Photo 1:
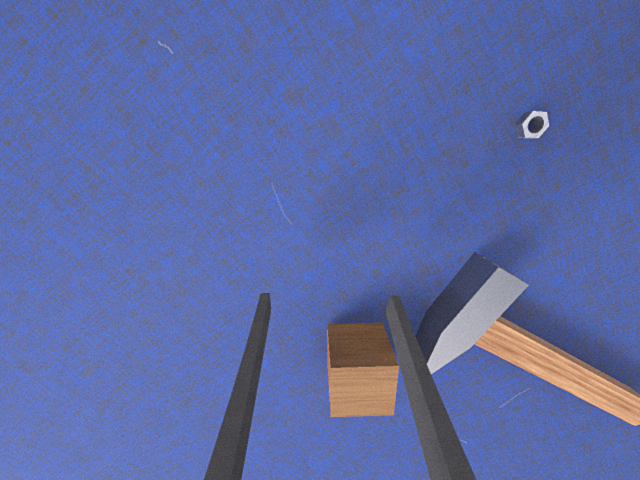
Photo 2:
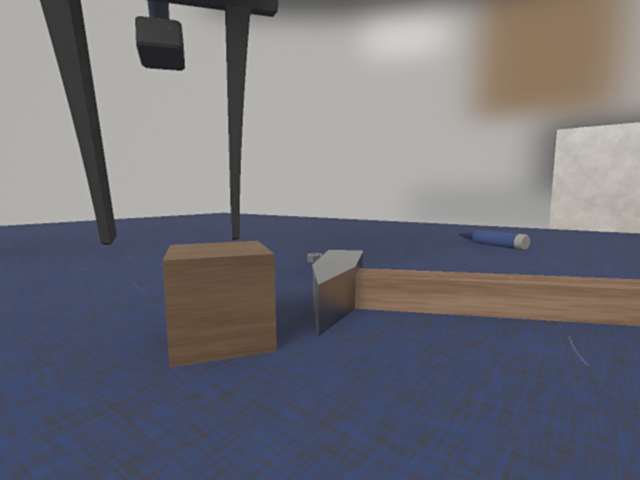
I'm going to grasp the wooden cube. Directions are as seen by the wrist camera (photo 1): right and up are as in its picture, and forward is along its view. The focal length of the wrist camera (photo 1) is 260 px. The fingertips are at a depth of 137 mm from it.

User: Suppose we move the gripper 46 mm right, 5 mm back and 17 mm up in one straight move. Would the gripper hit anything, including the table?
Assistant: No

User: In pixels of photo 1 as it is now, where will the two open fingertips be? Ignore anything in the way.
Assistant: [360, 269] and [480, 272]

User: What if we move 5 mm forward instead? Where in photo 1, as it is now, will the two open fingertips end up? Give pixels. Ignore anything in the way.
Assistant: [272, 298] and [385, 300]

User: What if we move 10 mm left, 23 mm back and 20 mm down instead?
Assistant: [237, 358] and [378, 360]

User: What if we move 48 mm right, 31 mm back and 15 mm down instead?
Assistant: [373, 355] and [522, 357]

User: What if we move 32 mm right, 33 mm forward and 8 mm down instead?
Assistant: [329, 301] and [423, 303]

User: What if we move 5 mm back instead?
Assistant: [268, 303] and [390, 305]

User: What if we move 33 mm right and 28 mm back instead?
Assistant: [336, 316] and [482, 318]

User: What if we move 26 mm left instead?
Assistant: [221, 300] and [339, 302]
